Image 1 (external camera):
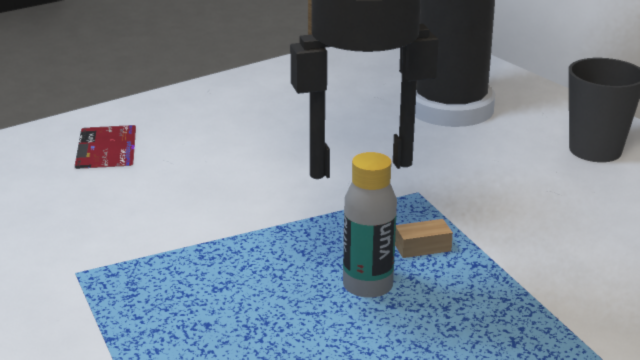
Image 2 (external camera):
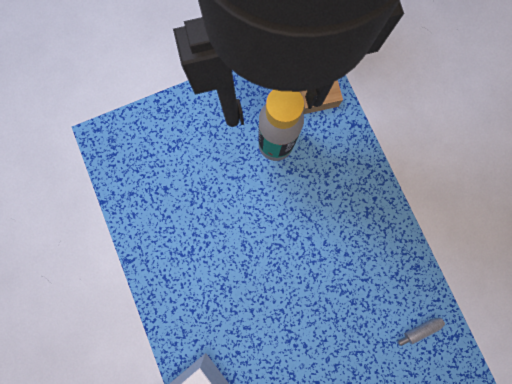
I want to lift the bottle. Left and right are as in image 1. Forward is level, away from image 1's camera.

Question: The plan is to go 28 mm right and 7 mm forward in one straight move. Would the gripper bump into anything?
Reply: Yes.
